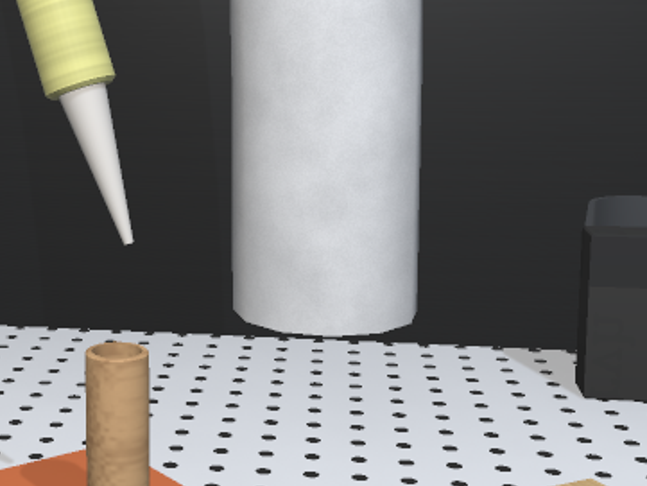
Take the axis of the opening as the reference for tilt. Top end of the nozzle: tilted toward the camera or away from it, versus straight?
Away
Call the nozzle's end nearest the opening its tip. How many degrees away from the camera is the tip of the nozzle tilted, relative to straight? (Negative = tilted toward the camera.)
-10°
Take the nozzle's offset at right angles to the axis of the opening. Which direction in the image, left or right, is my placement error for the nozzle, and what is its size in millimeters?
Right, 2.8 mm
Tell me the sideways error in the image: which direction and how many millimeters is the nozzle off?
Right, 2.8 mm
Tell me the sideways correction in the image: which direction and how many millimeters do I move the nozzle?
Left, 2.8 mm
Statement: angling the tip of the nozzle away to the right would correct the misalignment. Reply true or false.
false
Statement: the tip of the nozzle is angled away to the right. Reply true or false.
true
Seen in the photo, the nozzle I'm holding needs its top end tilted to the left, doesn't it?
No
